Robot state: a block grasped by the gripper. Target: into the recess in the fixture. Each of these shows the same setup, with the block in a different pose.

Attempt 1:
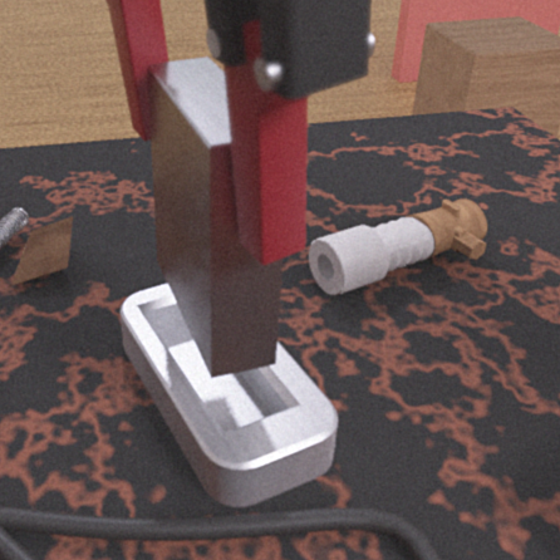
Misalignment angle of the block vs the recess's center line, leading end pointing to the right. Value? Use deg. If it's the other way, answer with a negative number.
0
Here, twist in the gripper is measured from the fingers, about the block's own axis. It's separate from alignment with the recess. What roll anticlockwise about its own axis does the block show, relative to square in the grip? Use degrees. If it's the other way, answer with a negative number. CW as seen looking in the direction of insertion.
-8
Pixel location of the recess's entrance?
[210, 350]
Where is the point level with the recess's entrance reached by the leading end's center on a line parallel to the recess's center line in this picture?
[210, 360]
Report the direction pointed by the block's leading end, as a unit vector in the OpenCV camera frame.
[0.04, 0.86, 0.52]

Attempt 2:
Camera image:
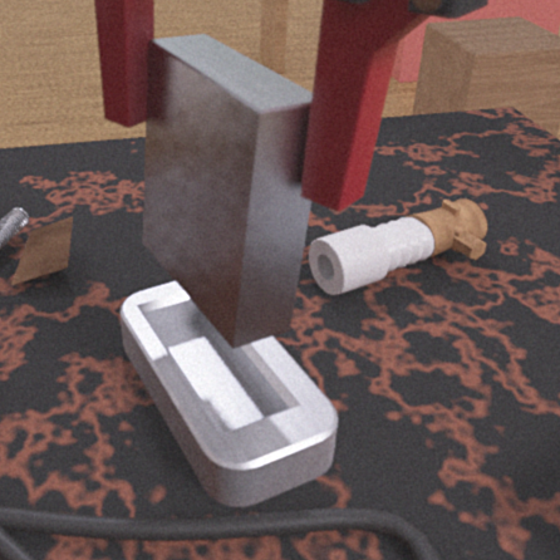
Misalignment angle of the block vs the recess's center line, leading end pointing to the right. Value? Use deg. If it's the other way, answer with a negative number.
-4
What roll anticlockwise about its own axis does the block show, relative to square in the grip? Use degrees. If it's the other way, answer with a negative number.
-20
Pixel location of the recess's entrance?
[210, 350]
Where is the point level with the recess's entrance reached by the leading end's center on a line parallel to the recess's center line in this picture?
[210, 349]
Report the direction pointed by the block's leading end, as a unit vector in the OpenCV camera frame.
[-0.04, 0.86, 0.50]

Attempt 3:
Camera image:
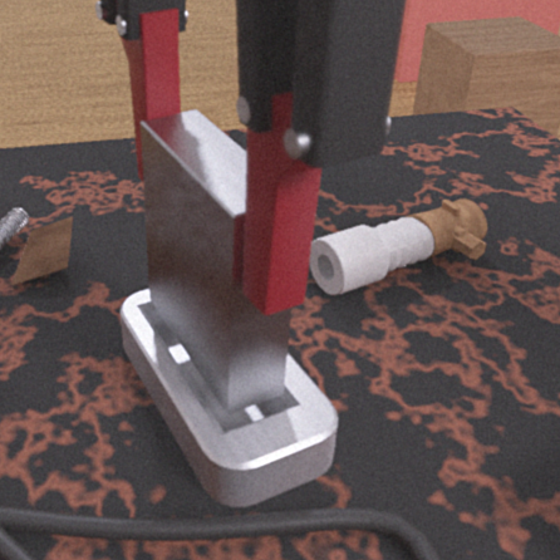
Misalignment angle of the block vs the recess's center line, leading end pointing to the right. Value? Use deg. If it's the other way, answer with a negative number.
-1
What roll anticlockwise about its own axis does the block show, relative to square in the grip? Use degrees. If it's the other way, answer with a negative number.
0
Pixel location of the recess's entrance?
[210, 350]
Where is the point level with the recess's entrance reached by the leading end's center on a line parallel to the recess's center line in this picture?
[210, 350]
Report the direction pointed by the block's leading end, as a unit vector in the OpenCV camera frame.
[0.03, 0.84, 0.55]

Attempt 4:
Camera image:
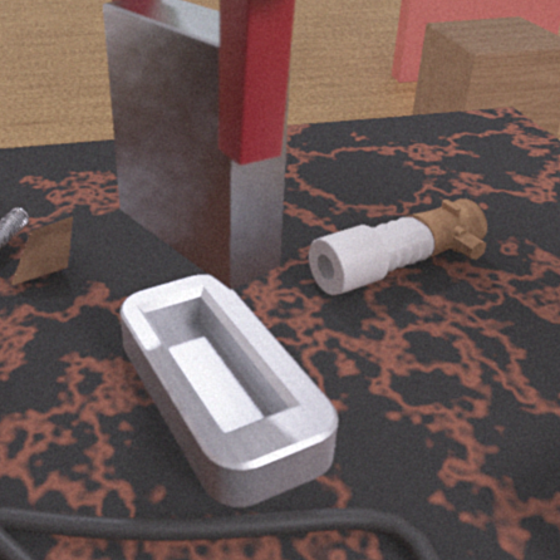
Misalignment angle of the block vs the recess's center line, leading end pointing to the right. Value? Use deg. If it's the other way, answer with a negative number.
0
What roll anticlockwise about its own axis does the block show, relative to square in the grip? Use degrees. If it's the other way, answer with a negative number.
12
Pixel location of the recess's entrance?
[210, 350]
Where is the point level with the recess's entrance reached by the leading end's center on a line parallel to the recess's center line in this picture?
[195, 326]
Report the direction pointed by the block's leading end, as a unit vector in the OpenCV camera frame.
[0.04, 0.86, 0.51]

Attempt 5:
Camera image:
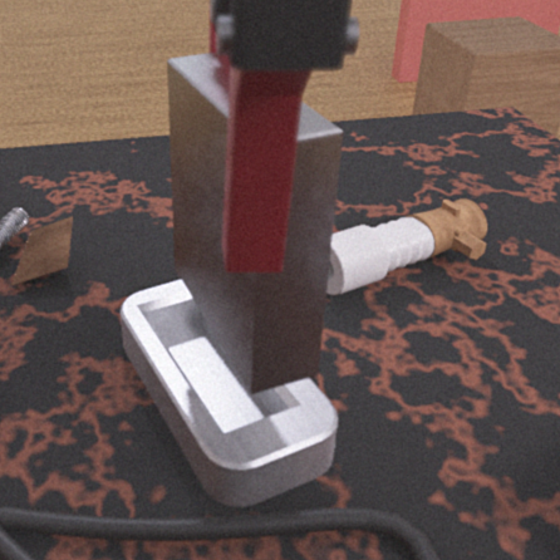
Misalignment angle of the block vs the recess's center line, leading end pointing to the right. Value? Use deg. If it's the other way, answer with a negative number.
0
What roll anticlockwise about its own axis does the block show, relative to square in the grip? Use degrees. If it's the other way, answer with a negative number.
19
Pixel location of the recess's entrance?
[210, 350]
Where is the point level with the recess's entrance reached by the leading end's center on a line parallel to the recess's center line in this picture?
[237, 386]
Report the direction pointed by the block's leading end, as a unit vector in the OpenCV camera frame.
[0.04, 0.86, 0.52]

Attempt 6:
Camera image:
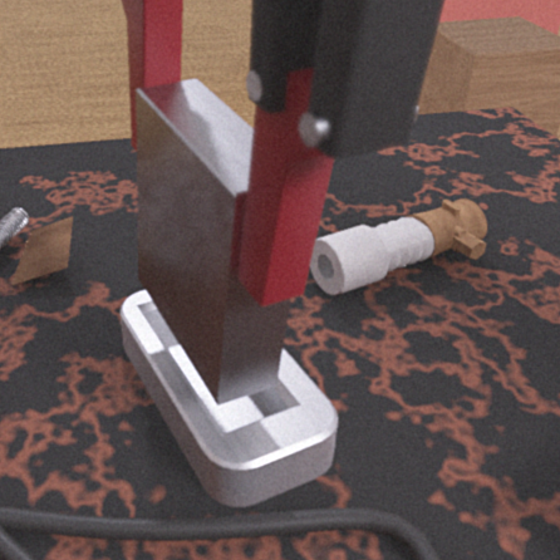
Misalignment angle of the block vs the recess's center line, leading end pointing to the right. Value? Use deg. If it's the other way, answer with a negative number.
-3
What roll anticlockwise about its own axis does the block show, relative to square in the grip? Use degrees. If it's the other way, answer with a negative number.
0
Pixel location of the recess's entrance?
[210, 350]
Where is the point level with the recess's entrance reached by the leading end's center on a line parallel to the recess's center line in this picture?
[202, 366]
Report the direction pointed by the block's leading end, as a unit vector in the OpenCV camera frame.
[-0.01, 0.82, 0.57]
